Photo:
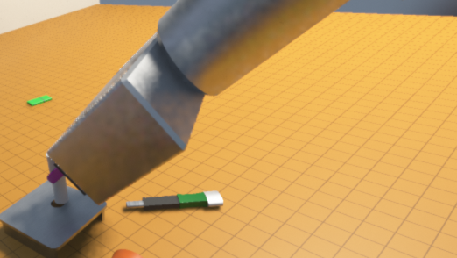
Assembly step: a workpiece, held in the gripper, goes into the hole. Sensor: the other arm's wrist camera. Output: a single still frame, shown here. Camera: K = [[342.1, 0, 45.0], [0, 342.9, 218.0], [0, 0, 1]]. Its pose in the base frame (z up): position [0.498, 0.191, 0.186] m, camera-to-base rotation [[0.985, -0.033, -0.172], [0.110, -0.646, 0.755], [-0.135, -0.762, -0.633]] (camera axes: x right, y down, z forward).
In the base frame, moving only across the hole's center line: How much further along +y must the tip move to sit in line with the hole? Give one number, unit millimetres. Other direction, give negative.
-3.1
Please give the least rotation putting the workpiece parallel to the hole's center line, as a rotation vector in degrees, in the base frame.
[-1, 2, 0]
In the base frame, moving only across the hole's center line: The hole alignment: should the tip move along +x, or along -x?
-x
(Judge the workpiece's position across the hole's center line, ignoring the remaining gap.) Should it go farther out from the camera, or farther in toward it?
Farther in toward the camera, 2.5 mm.
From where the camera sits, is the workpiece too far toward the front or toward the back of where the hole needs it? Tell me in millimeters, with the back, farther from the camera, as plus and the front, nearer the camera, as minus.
+2.5 mm
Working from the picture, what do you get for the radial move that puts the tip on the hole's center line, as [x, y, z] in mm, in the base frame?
[-3.1, -3.1, 0.0]
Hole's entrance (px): x=57, y=203
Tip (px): x=61, y=199
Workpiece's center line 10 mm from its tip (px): x=60, y=189
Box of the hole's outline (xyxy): [50, 198, 65, 207]
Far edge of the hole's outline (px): x=57, y=198
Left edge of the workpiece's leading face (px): x=54, y=200
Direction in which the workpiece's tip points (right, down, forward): [0.16, 0.75, 0.64]
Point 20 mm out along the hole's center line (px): x=54, y=182
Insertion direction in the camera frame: [0.14, 0.76, 0.63]
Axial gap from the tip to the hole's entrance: 1.1 mm
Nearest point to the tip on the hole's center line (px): x=57, y=202
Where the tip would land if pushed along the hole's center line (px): x=61, y=200
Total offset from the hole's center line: 4.4 mm
